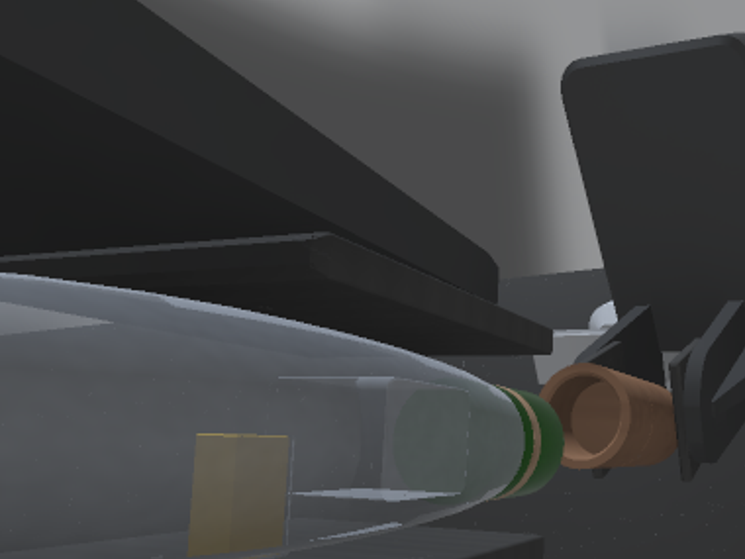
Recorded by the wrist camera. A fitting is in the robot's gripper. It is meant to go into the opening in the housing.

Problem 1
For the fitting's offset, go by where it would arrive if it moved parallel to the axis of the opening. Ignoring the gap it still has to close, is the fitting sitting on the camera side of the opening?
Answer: Yes
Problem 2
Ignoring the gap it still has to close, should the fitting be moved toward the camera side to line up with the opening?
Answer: No
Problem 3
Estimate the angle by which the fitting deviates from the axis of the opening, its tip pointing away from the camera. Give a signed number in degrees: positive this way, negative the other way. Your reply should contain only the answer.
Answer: 2
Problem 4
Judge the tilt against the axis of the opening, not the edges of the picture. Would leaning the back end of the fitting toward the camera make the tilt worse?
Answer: Yes
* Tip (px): [519, 443]
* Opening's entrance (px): [581, 415]
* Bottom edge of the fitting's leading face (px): [514, 492]
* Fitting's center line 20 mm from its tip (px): [343, 437]
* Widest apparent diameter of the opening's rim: 82 px
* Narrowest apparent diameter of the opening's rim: 73 px
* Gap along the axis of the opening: 23.4 mm
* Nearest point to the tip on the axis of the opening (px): [469, 400]
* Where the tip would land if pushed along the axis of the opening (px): [619, 446]
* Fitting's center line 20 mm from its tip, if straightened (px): [333, 437]
